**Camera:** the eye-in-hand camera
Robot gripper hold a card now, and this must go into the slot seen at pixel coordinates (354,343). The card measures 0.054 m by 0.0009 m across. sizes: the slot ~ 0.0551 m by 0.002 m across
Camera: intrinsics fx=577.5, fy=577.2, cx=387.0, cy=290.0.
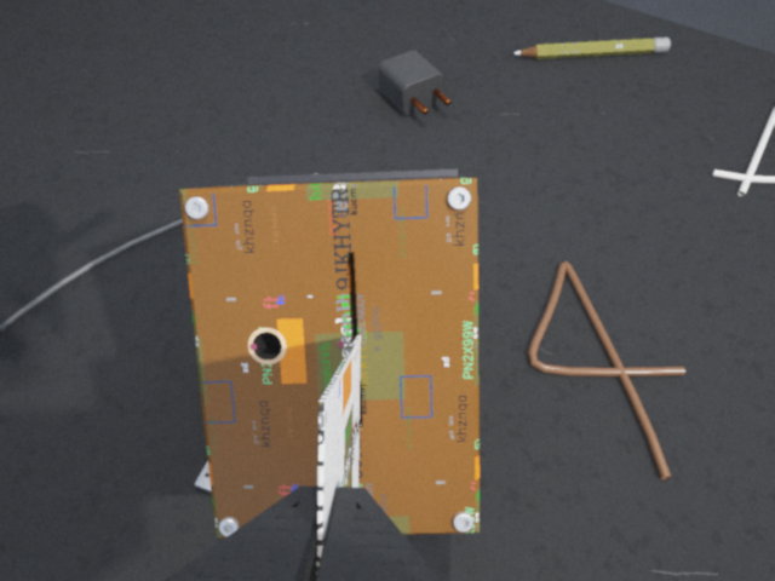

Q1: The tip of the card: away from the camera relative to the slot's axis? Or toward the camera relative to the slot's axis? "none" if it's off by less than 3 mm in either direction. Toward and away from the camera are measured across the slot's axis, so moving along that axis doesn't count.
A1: Away
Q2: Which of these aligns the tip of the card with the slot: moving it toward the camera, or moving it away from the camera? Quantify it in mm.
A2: Toward, 22.9 mm
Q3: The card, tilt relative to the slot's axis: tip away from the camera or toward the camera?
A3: Away
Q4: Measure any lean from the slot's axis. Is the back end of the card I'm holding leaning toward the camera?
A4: Yes.
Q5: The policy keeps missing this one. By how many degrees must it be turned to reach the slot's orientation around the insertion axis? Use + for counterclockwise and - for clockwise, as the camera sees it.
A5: 3°
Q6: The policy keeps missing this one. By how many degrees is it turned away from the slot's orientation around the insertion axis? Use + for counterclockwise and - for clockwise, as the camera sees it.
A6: -3°
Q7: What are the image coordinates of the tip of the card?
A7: [357, 423]
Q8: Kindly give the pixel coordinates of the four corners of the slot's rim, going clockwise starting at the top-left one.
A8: [346, 254], [353, 254], [362, 427], [355, 427]
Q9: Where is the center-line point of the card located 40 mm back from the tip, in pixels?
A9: [346, 470]
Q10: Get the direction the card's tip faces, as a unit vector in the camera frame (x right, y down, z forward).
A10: [0.02, -0.04, 1.00]
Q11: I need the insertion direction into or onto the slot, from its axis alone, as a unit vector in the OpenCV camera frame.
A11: [0.02, -0.20, 0.98]
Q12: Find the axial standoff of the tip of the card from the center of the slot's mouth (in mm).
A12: 5.4 mm
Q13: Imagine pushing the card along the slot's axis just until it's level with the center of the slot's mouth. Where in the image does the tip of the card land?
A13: [359, 416]
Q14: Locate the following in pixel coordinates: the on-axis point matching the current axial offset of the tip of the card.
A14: [353, 348]
